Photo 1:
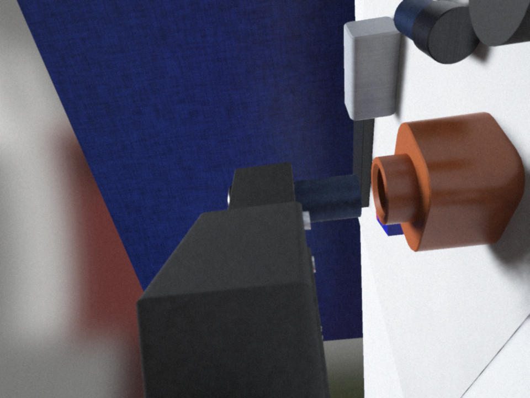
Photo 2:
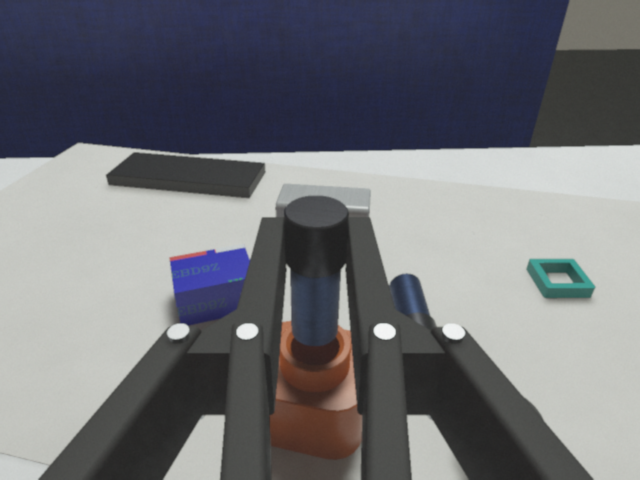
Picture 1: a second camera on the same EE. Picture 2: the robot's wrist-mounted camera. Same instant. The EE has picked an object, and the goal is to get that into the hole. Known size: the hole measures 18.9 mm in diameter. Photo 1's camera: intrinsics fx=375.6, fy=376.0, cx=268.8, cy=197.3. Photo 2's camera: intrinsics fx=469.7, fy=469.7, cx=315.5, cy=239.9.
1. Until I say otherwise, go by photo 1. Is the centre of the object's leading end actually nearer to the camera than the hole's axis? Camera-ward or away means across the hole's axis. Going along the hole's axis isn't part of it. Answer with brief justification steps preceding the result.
Photo 1: tip at (357, 195), hole at (378, 191)
Photo 2: tip at (314, 328), hole at (315, 342)
Let g be the gap along the axis, d the offset away from photo 1's camera, and s the offset downward in photo 1
s ≈ 0.8 mm
In photo 1 it looks 8.3 mm out along the axis: 0.98 g + 0.2 d = 8.3
In photo 2 it looks -0.2 mm across the axis (right is positive): -0.58 d - 0.82 s = -0.2
Solving: g = 8.6 mm, d = -0.8 mm
So: yes

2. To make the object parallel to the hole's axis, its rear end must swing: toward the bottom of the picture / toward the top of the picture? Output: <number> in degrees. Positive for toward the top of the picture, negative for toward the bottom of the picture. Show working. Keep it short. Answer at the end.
Tip at (357, 195)
20 mm back along its center line: (307, 201)
If it were straight, that would be at (307, 201)
The difference has a component of 0.4 px toward the top of the picture
At about 2.49 px/mm, that's 0.4 / 2.49 = 0.2 mm
Its rear end leans asin(0.2 / 20) = 1° that way, so its tip points toward the bottom of the picture
So: -1
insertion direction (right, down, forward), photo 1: [0.99, -0.12, -0.08]
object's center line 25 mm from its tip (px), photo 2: (315, 275)
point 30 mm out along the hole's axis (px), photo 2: (315, 281)
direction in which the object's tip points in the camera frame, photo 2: [-0.01, 0.83, 0.56]
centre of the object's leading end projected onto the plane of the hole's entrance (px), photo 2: (314, 345)
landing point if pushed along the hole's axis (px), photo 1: (379, 193)
